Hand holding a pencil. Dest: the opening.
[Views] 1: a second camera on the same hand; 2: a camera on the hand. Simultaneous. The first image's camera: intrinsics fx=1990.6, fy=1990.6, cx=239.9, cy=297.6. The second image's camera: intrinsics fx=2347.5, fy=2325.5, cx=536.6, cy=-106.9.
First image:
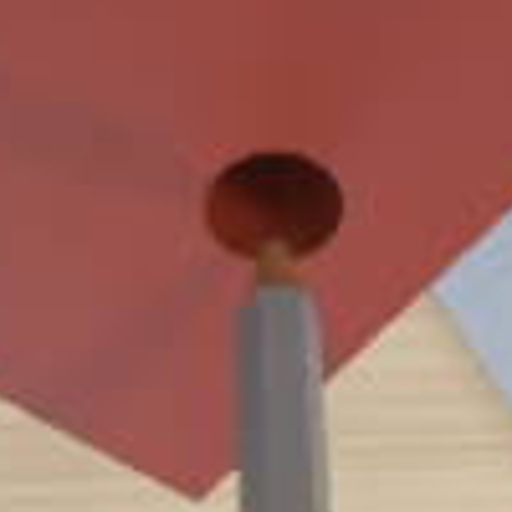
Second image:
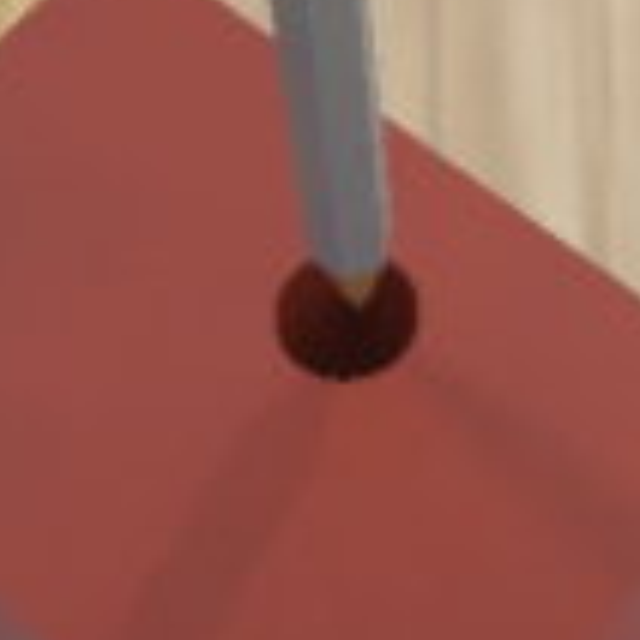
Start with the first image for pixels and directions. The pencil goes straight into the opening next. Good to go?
Yes. It's lined up and straight, so push it straight in.
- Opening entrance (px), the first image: (273, 208)
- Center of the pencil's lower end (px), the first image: (272, 229)
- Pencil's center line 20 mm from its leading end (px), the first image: (279, 382)
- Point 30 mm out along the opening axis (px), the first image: (283, 445)
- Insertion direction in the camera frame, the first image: [-0.01, -0.64, 0.77]
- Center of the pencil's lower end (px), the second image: (358, 306)
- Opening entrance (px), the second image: (346, 313)
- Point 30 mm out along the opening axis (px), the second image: (323, 136)
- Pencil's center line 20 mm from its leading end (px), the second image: (344, 192)
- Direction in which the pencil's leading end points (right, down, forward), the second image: [-0.01, 0.59, 0.81]
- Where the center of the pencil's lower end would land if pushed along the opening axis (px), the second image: (359, 315)
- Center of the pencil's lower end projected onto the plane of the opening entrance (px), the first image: (272, 218)
